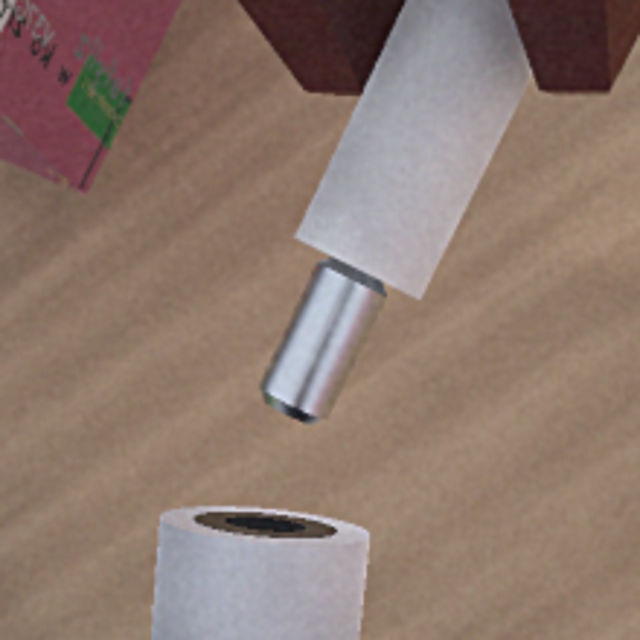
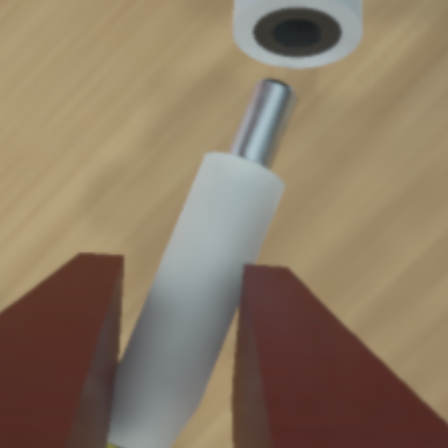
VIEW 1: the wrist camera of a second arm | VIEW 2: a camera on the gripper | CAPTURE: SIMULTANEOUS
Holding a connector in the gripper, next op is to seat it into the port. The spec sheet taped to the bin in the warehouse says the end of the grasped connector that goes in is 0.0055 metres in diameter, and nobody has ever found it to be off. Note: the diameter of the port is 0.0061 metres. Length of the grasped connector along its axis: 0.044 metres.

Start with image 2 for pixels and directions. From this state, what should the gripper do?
Swing the connector's back end 19 degrees right and 8 degrees closer to the camera, pivoting on its tip. Shift the connector 2 mm right and 2 mm farther from the camera. Then push it straight in.
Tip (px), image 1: (288, 412)
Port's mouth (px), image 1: (265, 524)
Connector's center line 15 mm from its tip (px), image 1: (383, 214)
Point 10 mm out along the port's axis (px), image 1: (277, 389)
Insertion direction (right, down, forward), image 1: [-0.09, 0.97, 0.22]
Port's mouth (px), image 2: (297, 33)
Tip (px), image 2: (278, 86)
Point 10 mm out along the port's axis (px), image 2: (295, 105)
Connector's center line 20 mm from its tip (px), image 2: (215, 244)
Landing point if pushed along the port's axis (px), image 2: (280, 24)
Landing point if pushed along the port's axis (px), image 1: (277, 531)
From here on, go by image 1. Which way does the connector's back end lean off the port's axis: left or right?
Right
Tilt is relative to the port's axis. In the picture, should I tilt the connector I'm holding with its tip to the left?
No
